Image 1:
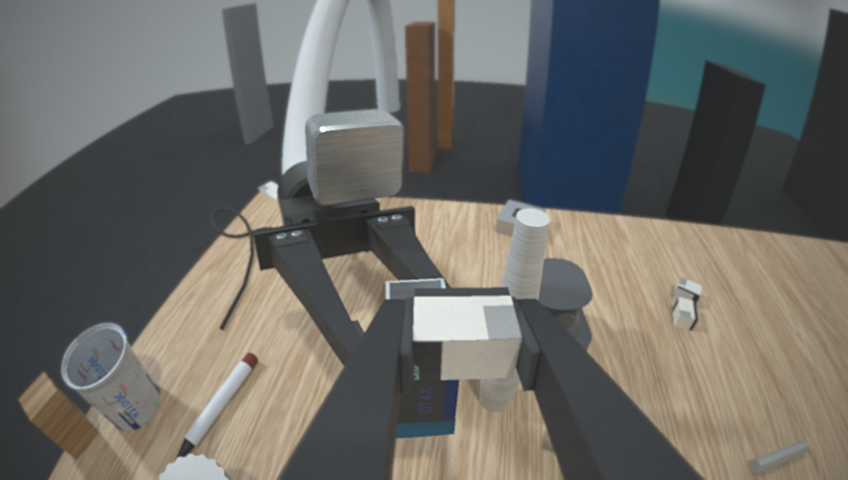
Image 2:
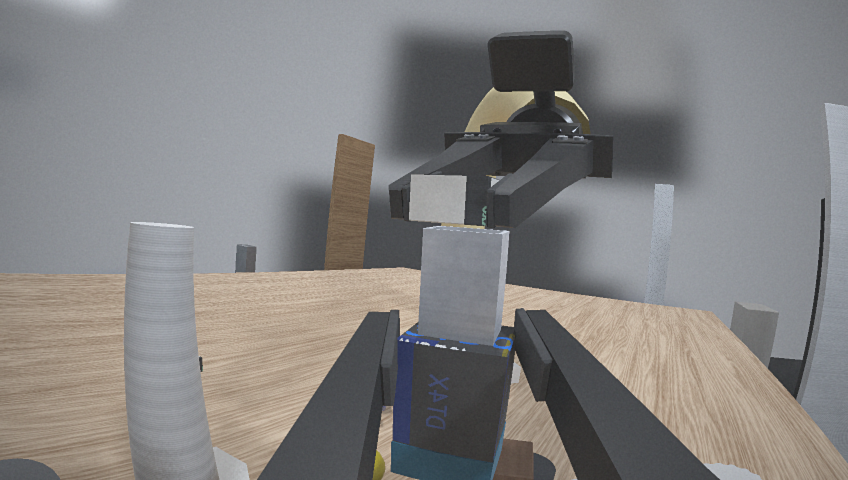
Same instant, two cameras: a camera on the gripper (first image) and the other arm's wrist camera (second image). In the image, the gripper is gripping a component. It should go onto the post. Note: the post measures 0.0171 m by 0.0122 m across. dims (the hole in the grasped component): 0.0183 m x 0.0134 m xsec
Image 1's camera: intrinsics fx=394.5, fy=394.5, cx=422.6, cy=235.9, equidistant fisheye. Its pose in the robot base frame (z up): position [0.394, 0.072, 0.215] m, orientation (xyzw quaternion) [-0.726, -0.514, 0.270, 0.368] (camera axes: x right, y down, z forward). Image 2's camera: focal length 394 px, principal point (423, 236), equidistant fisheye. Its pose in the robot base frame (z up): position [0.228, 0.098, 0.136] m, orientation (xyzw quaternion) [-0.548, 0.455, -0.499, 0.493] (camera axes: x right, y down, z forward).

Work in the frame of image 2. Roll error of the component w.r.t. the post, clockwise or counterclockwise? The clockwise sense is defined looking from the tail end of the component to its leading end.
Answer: Clockwise

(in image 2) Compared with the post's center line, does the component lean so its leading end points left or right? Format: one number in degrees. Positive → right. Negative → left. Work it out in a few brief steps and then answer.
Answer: Leading end at (456, 222)
10 mm back along its center line: (458, 187)
If it were straight, that would be at (458, 187)
The difference has a component of 0.0 px right
At about 3.48 px/mm, that's 0.0 / 3.48 = 0.0 mm
Its tail end leans asin(0.0 / 10) = 0° that way
So: 0

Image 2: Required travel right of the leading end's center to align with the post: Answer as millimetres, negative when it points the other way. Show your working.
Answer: Leading end at (456, 222), post at (468, 229)
Gap along the axis ≈ 0.1 mm
Pushed straight on, it lands at (456, 223)
Its miss has a component of 12.2 px left
Scale that way ≈ 3.9 px/mm
Offset = 12.2 / 3.9 = 3.1 mm
So: 3.1

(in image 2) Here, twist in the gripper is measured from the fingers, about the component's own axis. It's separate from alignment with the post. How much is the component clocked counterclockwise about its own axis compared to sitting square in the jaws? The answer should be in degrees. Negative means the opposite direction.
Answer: 1

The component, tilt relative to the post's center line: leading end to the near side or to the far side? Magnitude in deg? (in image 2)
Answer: 0 degrees

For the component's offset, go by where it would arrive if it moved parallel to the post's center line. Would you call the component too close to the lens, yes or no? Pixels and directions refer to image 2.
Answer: No
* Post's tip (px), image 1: (416, 292)
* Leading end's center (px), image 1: (461, 352)
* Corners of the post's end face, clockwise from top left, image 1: (385, 281), (443, 278), (449, 304), (386, 308)
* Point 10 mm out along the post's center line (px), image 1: (415, 263)
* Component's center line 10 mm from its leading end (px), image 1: (464, 322)
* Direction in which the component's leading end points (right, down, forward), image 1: [0.00, 0.86, 0.51]
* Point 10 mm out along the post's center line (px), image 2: (470, 184)
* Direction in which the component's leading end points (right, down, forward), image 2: [-0.05, 0.99, 0.09]
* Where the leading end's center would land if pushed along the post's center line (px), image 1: (461, 352)

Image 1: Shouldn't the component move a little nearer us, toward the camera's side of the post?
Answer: No

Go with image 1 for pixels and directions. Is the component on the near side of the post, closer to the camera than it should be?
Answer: Yes
